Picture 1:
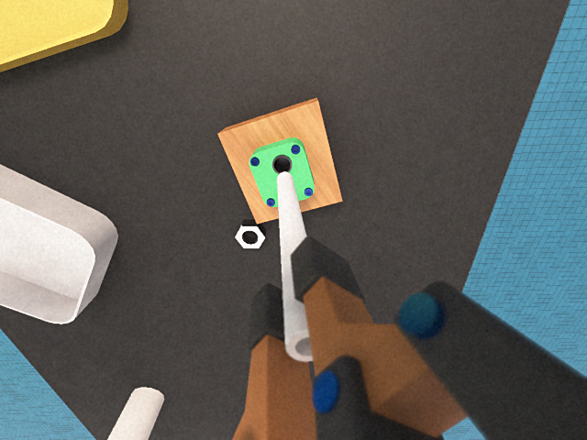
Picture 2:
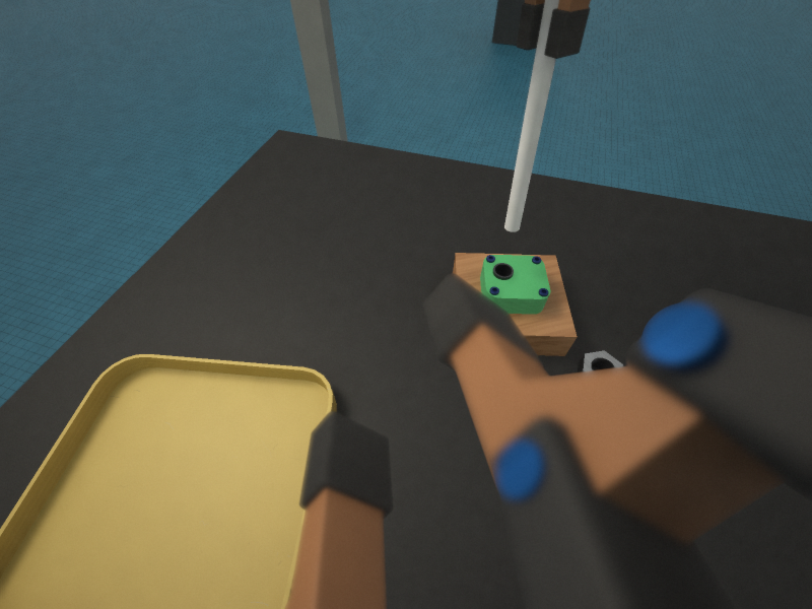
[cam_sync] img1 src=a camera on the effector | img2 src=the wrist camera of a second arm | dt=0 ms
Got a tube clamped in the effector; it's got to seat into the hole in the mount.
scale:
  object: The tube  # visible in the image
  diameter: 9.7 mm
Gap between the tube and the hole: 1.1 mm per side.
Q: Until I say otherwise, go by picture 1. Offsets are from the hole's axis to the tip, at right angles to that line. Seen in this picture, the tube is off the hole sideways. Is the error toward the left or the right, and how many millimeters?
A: Toward the right, 3.6 mm

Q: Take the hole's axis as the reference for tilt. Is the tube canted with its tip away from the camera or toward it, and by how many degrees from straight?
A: Tip away from the camera, 5°

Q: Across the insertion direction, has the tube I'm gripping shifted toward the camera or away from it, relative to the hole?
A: It has shifted toward the camera.

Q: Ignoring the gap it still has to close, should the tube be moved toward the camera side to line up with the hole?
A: No

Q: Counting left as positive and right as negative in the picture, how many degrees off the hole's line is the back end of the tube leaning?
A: -5°

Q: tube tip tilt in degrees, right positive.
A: -5
